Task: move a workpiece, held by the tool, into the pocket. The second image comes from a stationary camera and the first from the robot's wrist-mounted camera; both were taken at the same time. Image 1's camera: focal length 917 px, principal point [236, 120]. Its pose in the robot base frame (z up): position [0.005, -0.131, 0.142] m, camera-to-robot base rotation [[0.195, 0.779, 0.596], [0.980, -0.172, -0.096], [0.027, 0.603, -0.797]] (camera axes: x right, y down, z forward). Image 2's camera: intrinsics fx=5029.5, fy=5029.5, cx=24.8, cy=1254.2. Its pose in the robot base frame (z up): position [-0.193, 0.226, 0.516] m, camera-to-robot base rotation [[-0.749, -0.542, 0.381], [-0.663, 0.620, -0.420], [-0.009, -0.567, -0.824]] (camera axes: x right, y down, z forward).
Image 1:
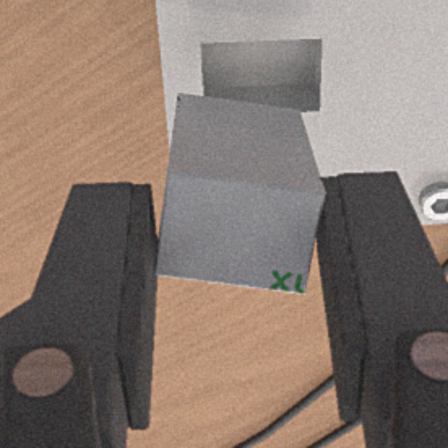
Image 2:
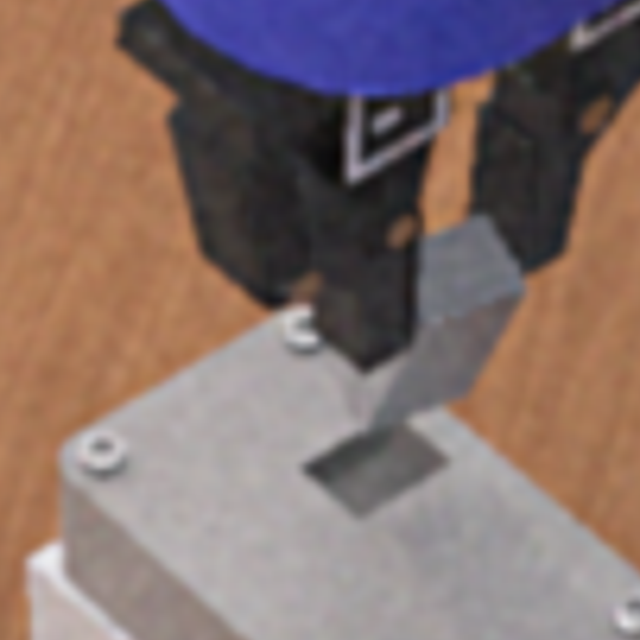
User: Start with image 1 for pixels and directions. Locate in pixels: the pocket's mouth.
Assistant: [261, 78]
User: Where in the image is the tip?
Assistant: [232, 142]
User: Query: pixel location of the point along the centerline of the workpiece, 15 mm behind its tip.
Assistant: [235, 186]
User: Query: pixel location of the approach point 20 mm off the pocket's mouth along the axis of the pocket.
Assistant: [269, 174]
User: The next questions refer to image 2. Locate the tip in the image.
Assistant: [394, 379]
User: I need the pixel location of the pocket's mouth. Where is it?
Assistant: [376, 464]
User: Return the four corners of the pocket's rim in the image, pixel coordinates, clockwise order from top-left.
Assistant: [298, 467], [393, 409], [454, 462], [359, 521]
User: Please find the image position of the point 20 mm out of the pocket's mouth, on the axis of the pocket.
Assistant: [384, 354]
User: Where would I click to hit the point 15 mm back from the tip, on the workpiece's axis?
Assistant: [426, 322]
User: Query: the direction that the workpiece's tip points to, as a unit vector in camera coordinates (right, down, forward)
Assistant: [-0.19, 0.32, 0.93]
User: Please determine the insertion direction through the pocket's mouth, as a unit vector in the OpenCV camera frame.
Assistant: [0.01, 0.57, 0.82]
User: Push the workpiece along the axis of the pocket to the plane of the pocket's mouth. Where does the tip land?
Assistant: [390, 439]
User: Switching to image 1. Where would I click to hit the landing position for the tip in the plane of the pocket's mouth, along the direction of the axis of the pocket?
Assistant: [230, 92]
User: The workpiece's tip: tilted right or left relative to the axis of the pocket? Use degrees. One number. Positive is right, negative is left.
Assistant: -1
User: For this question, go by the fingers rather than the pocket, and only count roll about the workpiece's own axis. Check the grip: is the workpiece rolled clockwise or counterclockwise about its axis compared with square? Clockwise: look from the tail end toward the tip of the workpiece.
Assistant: clockwise
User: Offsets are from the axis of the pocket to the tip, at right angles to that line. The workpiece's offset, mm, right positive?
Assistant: -4.4 mm
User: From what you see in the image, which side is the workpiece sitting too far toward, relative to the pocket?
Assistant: The left
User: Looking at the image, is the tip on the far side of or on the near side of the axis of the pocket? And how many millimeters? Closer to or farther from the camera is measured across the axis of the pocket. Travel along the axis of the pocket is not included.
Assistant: 2.0 mm to the far side
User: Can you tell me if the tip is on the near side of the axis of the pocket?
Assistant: no
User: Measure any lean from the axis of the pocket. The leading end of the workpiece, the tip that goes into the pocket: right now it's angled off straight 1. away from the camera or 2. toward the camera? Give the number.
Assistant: 1
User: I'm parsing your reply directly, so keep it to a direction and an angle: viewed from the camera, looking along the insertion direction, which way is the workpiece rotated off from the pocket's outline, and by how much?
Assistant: clockwise 11°
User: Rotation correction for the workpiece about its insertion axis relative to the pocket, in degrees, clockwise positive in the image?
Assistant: -11
